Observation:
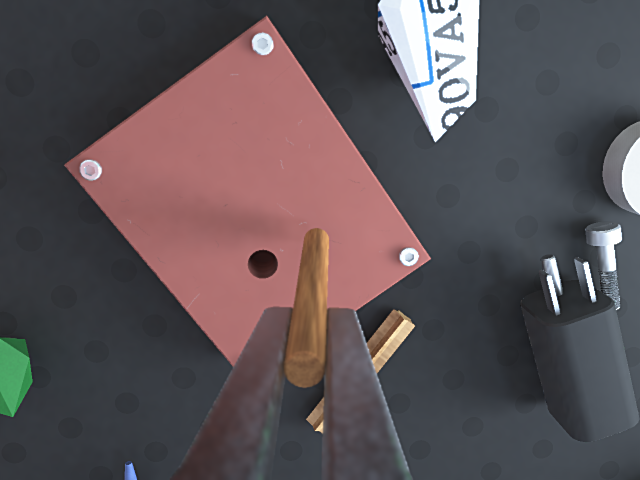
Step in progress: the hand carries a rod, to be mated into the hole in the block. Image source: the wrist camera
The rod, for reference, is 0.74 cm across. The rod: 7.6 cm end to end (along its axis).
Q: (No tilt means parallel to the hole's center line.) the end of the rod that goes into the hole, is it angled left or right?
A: right

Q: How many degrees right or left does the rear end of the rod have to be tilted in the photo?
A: 7° right.

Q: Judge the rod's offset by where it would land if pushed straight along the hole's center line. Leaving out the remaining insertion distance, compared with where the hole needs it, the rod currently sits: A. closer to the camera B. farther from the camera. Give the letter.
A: A

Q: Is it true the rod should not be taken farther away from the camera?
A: No

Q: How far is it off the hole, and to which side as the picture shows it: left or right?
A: 17.3 mm to the right

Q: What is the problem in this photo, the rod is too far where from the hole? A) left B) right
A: B

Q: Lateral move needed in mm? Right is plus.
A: -17.3 mm

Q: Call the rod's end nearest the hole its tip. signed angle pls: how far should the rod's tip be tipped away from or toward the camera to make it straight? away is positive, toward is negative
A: +2°

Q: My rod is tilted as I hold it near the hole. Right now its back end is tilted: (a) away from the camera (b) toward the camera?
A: a

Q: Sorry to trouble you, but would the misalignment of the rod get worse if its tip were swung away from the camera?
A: No
